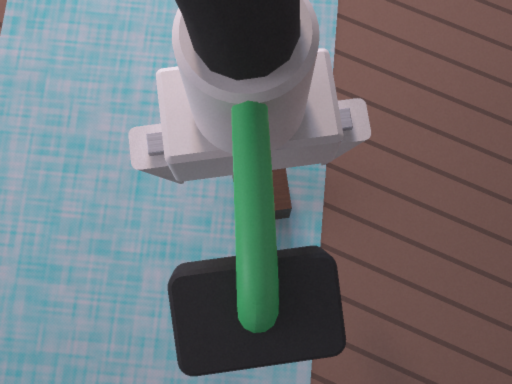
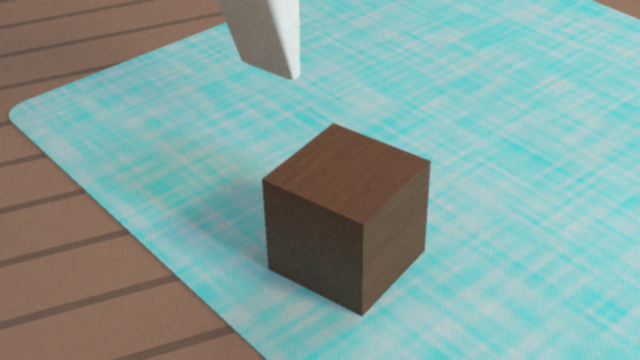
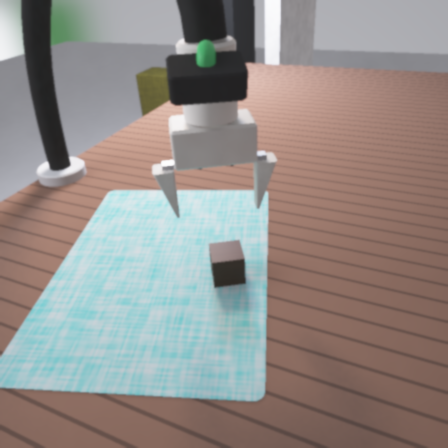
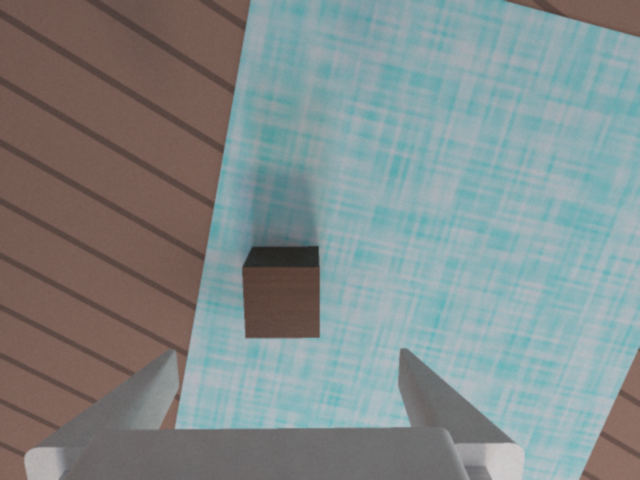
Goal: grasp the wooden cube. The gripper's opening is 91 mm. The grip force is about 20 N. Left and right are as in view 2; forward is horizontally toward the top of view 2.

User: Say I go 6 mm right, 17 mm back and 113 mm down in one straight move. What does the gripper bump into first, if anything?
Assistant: The table
